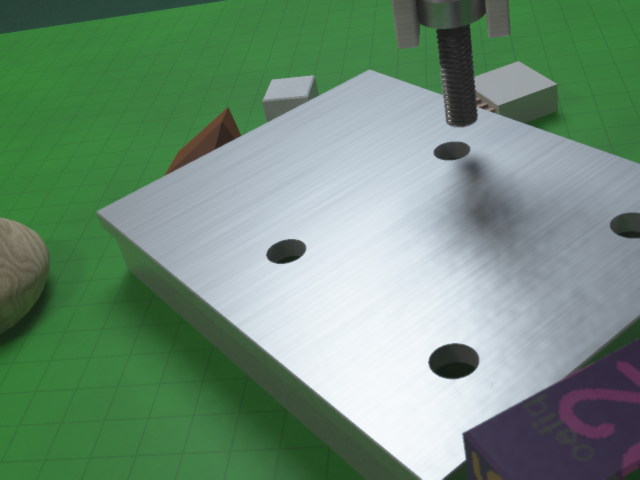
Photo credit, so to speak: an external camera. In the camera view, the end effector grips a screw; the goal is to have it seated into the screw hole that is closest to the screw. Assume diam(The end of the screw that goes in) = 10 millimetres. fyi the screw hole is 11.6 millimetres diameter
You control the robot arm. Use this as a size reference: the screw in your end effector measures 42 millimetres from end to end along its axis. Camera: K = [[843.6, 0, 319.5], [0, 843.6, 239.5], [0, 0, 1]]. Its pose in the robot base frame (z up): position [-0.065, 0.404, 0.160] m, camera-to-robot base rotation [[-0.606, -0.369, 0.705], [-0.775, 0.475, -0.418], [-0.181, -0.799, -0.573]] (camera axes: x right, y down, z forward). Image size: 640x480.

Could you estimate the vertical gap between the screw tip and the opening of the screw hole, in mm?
10.7

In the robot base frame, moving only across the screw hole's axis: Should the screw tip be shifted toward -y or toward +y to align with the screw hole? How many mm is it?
2.4 mm +y

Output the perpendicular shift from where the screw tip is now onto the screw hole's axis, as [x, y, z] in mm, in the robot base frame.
[3.3, 2.4, 0.0]

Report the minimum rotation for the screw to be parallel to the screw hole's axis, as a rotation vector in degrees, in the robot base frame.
[0, 0, 0]

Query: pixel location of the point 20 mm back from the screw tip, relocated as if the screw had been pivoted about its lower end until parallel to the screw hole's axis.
(456, 59)

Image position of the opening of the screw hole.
(451, 150)

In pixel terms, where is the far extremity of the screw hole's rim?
(451, 141)

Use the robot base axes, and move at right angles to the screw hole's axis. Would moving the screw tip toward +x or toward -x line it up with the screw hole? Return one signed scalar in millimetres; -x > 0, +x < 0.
-3.3

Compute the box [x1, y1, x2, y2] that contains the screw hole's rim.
[433, 141, 470, 160]

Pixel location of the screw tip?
(461, 120)

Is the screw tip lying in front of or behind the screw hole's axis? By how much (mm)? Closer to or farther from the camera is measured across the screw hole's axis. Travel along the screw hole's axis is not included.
0.8 mm in front

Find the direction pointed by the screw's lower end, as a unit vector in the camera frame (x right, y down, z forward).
[0.18, 0.80, 0.57]

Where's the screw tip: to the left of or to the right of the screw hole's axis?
Right

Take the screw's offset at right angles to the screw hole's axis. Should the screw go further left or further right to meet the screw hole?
left

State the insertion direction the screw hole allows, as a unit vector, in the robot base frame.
[0.00, 0.00, -1.00]

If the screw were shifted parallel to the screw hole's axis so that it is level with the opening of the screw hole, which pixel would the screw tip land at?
(464, 150)

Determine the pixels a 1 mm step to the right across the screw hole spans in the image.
3.2

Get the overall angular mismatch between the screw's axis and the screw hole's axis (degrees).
0
